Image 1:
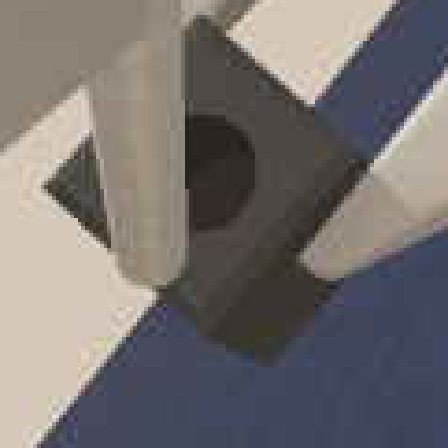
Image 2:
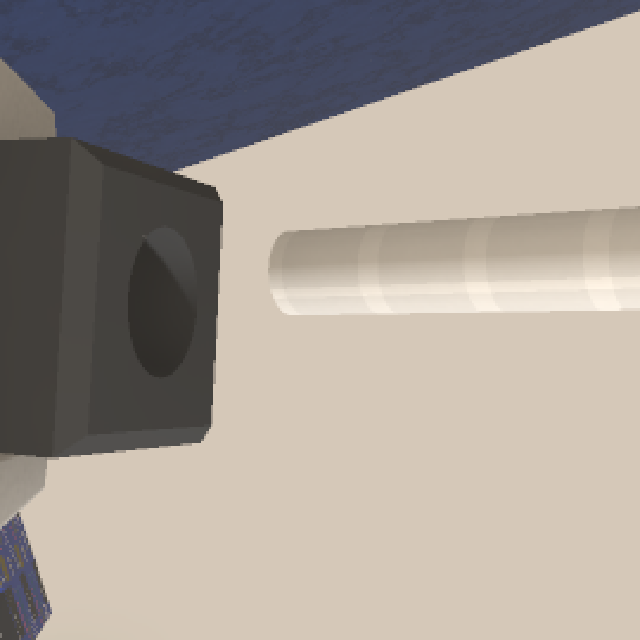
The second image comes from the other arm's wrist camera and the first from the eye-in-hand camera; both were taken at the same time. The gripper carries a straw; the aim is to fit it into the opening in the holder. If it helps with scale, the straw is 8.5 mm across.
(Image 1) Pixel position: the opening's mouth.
[199, 172]

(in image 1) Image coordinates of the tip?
[150, 251]

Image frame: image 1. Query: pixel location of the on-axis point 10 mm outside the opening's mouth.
[186, 159]

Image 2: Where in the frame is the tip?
[291, 273]

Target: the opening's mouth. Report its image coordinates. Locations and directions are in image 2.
[164, 302]

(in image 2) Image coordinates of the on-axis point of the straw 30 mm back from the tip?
[596, 260]

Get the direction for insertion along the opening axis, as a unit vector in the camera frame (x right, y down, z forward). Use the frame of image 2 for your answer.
[-0.88, -0.02, 0.47]

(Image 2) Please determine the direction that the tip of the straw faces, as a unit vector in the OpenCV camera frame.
[-0.78, 0.03, 0.63]

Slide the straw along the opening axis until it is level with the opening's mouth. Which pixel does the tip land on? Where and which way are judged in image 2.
[213, 271]

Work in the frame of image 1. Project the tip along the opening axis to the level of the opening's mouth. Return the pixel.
[164, 259]

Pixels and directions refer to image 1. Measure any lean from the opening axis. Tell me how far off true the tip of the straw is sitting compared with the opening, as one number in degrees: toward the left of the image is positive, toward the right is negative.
9°

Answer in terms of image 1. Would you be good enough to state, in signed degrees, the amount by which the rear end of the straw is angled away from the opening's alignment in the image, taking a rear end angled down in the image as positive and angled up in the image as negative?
-7°

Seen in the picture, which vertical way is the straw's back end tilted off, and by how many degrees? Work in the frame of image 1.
Up, 7°

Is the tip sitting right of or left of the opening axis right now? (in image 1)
Left

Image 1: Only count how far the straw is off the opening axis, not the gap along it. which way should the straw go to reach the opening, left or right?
right

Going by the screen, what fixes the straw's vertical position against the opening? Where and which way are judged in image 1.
Bring it higher

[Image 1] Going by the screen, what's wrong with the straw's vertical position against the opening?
It's low
